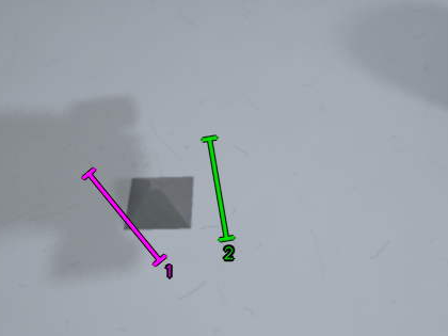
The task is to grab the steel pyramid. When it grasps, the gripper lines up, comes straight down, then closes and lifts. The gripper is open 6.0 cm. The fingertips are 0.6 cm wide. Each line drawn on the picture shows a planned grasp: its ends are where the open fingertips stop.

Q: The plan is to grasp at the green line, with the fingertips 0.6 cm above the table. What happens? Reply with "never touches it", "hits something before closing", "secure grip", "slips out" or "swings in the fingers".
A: never touches it
